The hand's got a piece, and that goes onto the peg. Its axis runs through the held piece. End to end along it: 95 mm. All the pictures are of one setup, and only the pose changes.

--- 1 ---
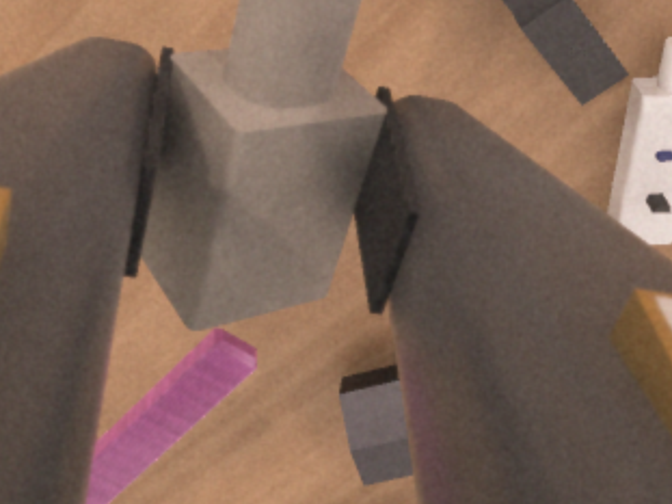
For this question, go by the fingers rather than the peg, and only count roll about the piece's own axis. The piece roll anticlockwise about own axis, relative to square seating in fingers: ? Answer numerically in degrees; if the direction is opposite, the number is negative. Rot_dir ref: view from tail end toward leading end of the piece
30
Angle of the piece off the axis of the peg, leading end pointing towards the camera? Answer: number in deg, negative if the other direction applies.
-14
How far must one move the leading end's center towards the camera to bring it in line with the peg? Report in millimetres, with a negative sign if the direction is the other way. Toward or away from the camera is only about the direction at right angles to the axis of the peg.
-5.7
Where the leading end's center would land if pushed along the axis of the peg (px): (179,324)

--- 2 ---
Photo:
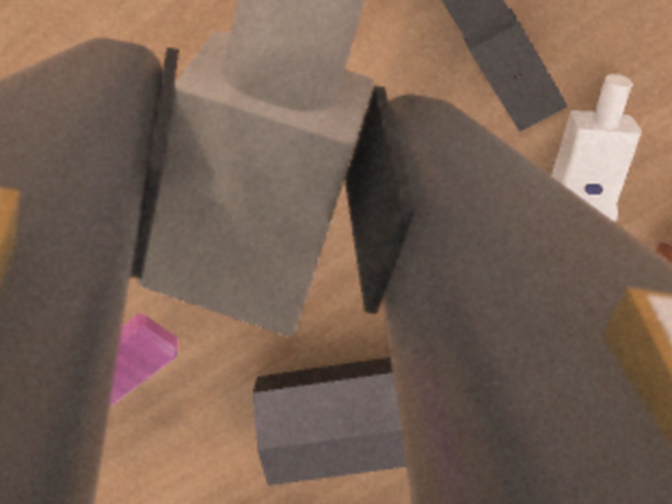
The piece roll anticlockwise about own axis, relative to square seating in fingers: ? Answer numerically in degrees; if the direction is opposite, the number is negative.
-15
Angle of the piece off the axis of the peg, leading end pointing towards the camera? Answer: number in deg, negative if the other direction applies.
-18
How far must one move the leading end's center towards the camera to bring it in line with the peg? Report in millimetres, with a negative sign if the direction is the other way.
-3.7
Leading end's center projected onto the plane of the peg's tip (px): (142,340)

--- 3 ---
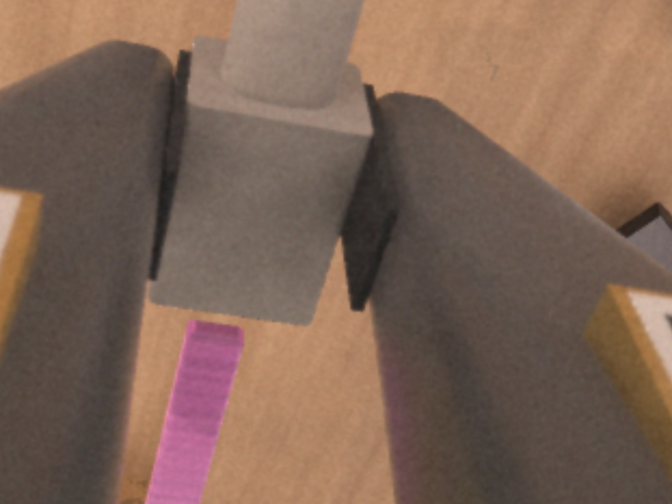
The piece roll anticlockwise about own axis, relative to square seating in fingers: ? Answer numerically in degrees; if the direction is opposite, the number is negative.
0
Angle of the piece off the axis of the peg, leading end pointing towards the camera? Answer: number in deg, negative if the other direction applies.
0
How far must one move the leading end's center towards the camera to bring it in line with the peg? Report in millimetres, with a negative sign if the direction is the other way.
0.0
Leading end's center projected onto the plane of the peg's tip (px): (216,328)

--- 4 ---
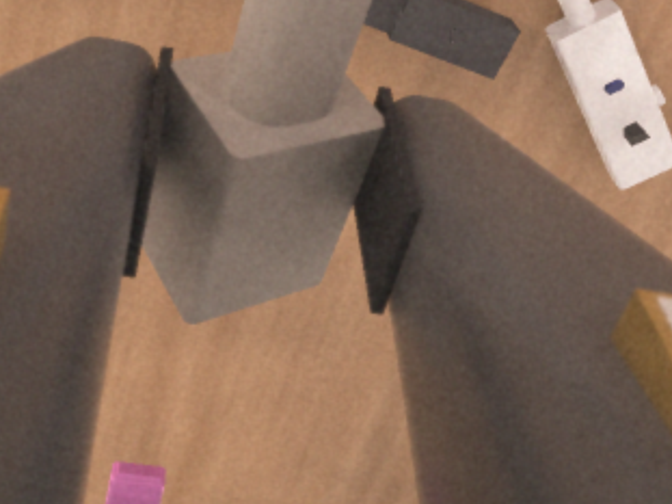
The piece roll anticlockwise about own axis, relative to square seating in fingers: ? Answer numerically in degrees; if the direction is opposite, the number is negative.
30
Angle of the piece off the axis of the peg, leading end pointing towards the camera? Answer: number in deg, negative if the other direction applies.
-13
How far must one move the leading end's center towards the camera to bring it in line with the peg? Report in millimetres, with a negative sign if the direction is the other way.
2.8
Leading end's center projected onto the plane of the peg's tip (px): (181,458)

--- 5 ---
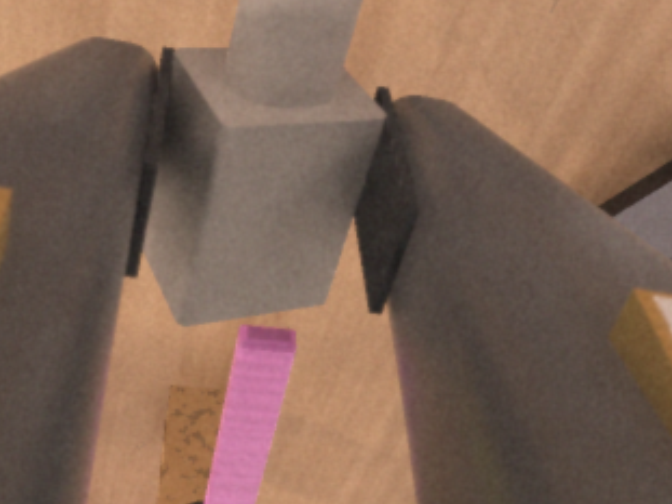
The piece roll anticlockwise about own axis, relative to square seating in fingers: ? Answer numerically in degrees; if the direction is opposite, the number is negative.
23
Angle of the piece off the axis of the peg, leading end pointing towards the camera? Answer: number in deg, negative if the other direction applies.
10
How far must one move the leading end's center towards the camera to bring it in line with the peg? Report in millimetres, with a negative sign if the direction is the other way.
1.1
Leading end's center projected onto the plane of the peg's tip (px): (223,315)

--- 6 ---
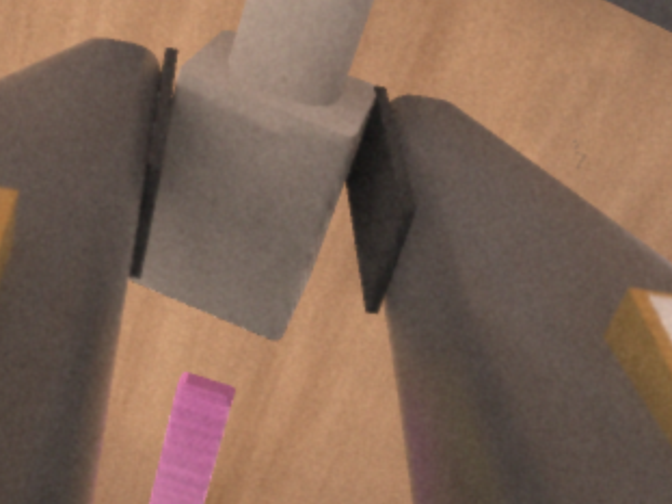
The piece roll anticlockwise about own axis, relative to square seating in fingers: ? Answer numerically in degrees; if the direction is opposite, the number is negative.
-19
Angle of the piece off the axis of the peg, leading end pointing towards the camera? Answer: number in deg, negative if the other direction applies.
5
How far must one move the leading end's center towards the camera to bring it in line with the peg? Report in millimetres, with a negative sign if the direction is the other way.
0.1
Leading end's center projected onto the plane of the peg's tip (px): (195,380)

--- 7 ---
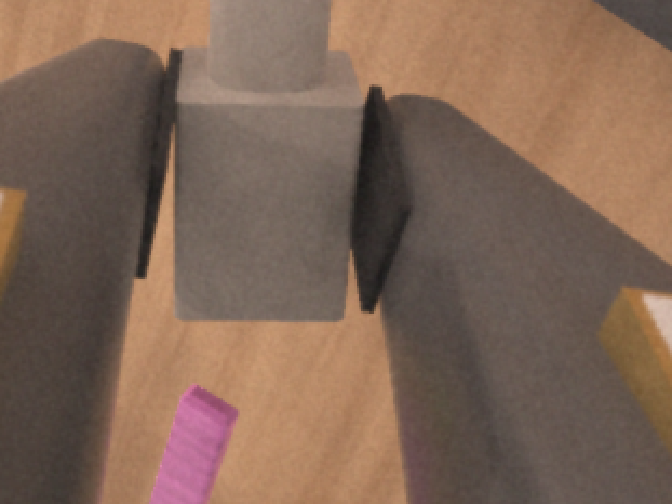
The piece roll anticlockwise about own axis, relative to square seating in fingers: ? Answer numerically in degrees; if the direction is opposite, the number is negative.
0
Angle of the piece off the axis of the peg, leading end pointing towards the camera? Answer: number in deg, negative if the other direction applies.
3
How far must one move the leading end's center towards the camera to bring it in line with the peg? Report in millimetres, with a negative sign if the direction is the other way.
1.3
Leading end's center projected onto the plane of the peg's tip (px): (221,393)

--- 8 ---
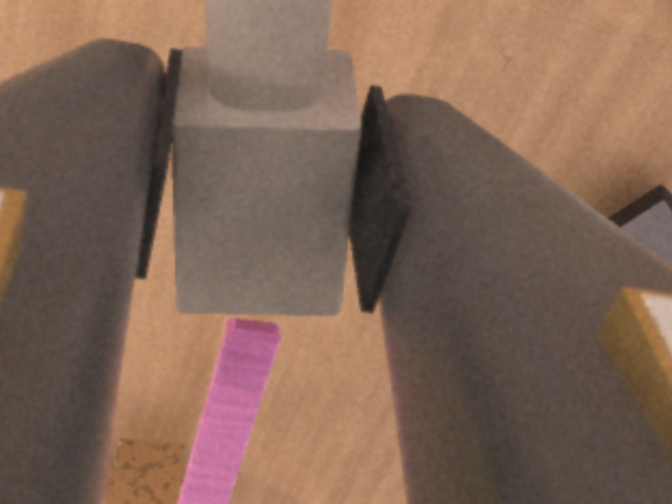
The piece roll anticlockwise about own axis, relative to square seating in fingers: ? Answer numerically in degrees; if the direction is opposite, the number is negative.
0
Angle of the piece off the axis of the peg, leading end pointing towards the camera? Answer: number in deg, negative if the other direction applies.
-3
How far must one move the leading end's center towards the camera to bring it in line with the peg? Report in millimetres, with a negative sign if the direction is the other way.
-4.0
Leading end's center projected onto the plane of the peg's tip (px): (236,348)
